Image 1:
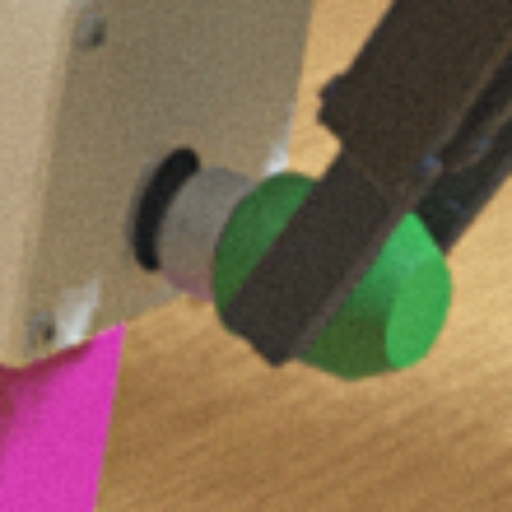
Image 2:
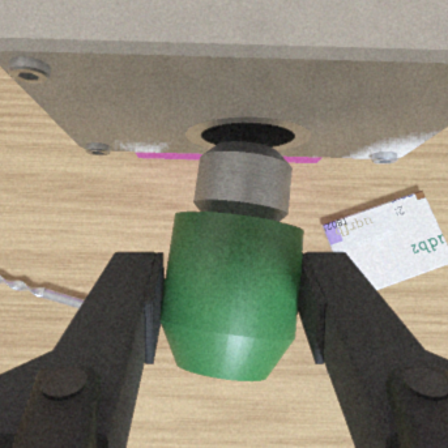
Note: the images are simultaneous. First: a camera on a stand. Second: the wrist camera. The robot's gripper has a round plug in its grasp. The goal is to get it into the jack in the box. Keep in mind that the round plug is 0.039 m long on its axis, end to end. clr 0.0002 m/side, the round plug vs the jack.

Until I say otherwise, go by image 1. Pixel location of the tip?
(183, 221)
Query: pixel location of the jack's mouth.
(167, 209)
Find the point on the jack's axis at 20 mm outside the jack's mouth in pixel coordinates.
(294, 252)
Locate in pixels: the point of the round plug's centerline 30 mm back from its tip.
(362, 291)
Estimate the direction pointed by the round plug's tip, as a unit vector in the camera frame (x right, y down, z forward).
[-0.80, -0.28, 0.52]
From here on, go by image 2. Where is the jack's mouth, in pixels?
(247, 136)
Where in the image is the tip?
(247, 150)
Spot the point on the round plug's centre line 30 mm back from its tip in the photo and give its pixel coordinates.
(228, 313)
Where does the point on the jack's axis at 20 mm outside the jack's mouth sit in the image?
(246, 242)
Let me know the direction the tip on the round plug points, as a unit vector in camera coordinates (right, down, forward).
[0.13, -0.95, 0.28]
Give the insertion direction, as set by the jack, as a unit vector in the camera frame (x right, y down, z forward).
[0.03, -0.96, 0.28]
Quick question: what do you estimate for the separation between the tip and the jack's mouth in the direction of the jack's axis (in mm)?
3 mm
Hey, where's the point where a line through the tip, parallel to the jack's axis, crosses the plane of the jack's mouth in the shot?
(247, 138)
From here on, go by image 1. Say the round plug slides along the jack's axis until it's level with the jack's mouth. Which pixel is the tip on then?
(166, 216)
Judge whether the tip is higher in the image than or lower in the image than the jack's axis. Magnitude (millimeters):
lower, 1 mm
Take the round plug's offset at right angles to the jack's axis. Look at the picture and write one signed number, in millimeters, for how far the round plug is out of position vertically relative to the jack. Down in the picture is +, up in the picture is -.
+1 mm
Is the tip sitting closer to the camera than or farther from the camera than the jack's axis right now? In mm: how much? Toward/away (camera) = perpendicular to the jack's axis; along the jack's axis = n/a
0 mm
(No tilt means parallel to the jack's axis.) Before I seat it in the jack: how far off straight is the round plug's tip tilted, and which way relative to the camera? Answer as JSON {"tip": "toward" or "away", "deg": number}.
{"tip": "away", "deg": 5}
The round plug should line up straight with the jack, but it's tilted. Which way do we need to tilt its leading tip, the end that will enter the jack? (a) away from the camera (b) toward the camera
b
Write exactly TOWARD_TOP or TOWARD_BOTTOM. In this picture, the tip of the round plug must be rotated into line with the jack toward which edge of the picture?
TOWARD_BOTTOM
